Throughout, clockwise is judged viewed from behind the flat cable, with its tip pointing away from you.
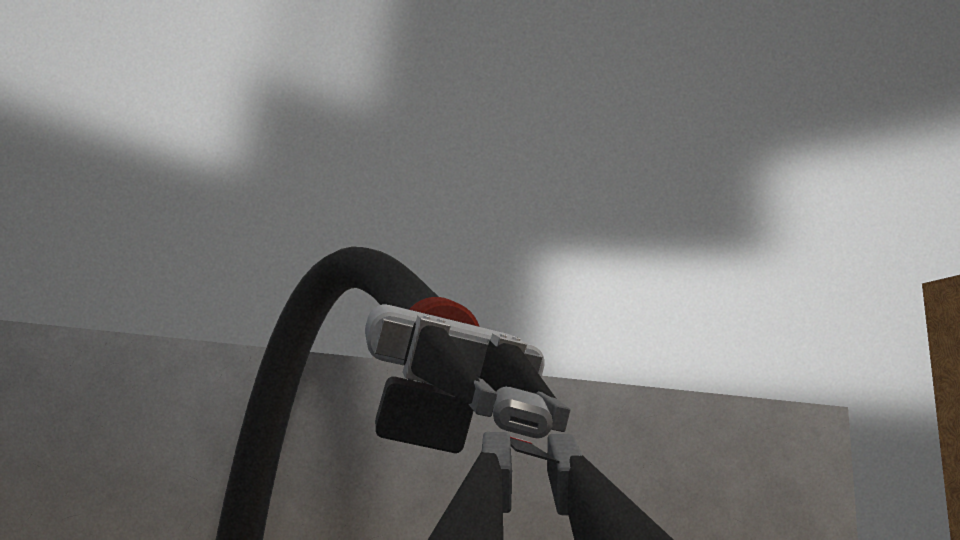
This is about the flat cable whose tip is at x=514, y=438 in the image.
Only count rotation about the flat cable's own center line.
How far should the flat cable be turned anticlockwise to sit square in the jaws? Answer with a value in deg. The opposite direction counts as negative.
13.6

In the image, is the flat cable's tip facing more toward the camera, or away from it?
away
